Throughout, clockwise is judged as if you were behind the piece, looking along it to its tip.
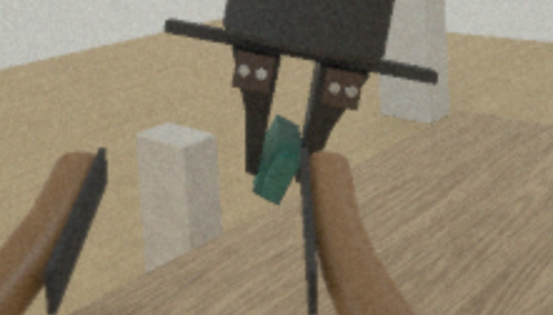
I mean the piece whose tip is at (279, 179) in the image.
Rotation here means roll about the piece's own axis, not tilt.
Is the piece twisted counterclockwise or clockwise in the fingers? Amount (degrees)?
16° counterclockwise
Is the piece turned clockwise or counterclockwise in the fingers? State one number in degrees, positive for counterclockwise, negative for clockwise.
16
